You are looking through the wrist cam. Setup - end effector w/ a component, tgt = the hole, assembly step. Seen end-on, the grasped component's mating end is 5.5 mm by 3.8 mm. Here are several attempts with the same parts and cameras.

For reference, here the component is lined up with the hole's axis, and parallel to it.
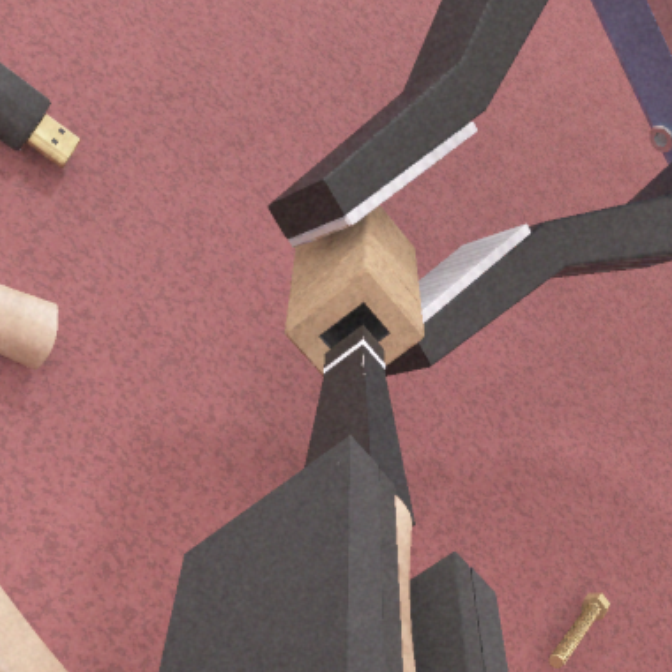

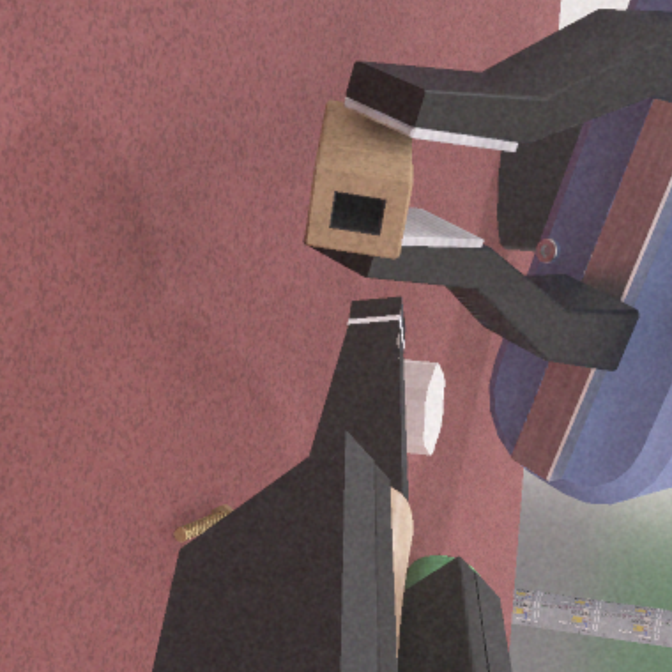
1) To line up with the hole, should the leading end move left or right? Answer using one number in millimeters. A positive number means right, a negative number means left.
-3.3
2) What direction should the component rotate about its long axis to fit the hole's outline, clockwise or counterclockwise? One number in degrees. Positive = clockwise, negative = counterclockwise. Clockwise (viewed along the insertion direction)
17
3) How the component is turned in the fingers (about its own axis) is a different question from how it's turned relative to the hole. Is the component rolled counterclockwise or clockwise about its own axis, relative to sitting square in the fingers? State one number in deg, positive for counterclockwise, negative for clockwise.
-31
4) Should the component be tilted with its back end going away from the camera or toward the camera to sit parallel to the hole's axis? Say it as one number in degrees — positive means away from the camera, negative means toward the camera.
-3
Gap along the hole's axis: 28.5 mm

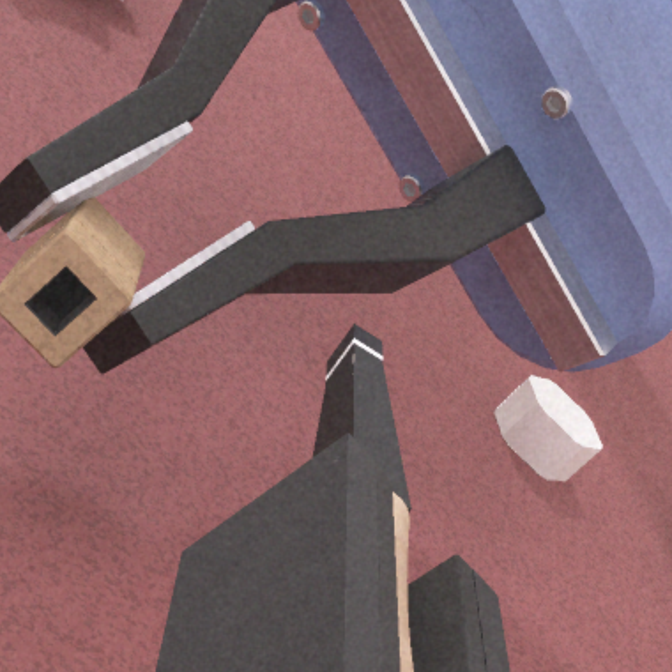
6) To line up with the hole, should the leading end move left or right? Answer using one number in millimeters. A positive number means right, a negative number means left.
-32.9
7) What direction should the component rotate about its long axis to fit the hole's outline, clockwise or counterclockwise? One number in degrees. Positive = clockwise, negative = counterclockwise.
17
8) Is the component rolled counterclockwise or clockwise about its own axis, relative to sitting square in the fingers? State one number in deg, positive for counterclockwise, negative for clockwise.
17
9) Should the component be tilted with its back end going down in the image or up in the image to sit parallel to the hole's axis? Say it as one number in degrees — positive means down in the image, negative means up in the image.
-9
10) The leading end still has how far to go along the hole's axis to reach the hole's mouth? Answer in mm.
Hard to tell when looking along the axis: about 0 to 12 mm. A side view would help.

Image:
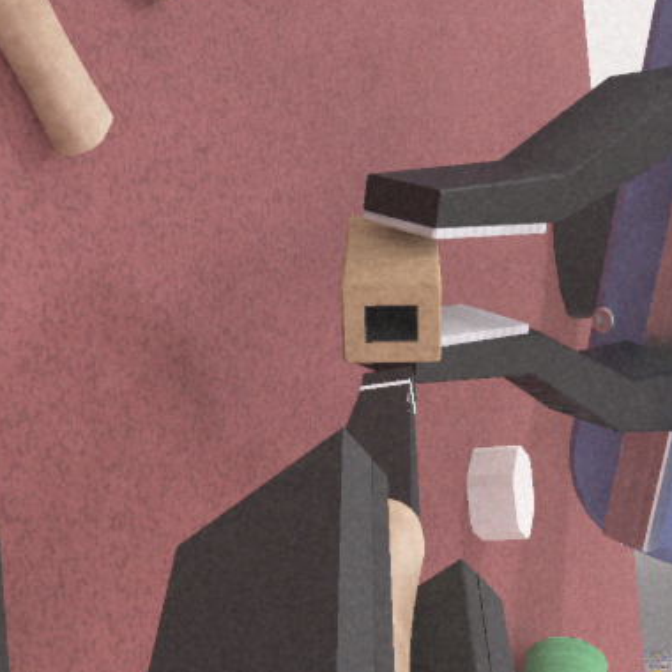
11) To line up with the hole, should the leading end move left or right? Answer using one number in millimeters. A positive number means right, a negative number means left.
0.0
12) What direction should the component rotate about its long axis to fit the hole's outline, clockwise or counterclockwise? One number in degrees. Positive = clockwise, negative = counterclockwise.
9
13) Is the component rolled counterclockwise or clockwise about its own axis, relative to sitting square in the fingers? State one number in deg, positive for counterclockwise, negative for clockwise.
-28
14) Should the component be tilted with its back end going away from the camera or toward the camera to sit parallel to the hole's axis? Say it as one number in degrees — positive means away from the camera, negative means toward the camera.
3
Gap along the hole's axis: 18.4 mm

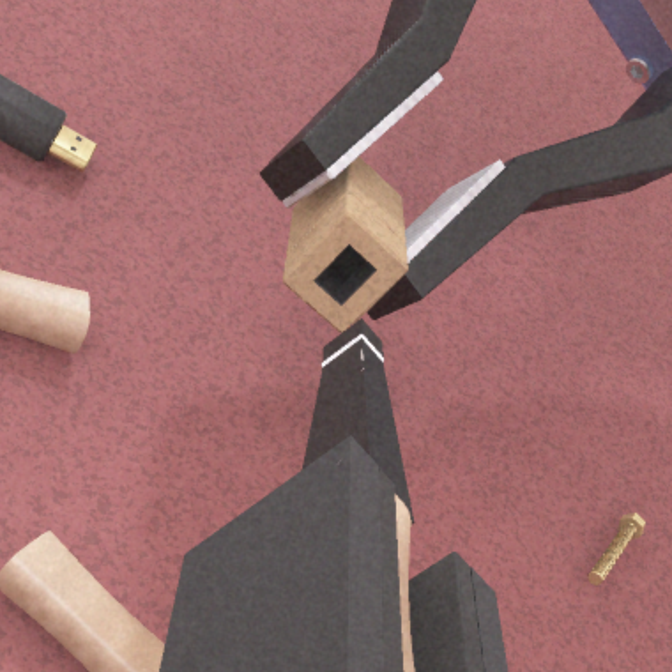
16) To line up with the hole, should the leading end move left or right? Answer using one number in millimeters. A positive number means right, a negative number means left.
-1.1
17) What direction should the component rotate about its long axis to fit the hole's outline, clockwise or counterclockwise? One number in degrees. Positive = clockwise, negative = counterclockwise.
-8
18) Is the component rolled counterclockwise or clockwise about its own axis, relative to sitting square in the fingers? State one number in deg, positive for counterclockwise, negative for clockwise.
0
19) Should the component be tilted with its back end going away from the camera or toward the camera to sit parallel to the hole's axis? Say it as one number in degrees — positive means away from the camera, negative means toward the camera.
-1
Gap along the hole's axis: 21.7 mm

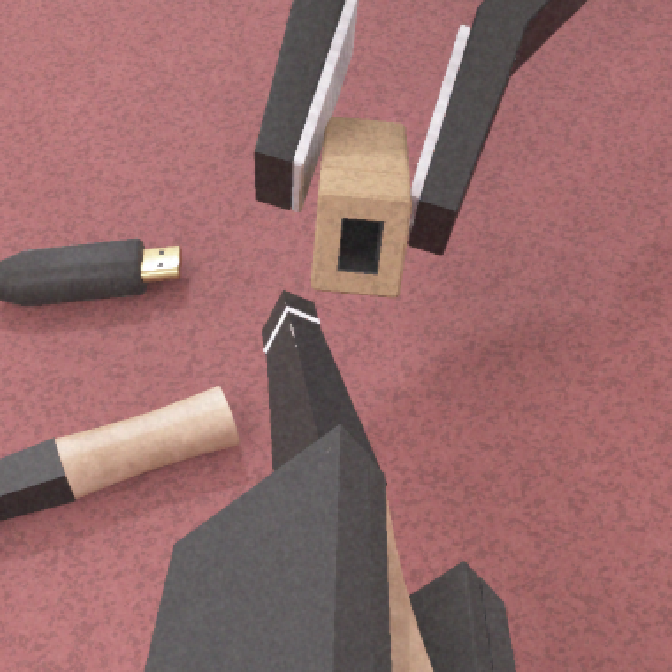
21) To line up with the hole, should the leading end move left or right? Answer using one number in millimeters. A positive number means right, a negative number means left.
7.8
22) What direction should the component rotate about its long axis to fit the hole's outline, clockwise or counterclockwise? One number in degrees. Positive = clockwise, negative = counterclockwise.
-22
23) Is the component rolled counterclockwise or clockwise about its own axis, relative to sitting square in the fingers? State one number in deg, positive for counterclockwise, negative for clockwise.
24
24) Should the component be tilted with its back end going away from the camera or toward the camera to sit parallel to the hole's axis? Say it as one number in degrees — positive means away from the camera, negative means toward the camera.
-1
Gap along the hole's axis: 14.6 mm
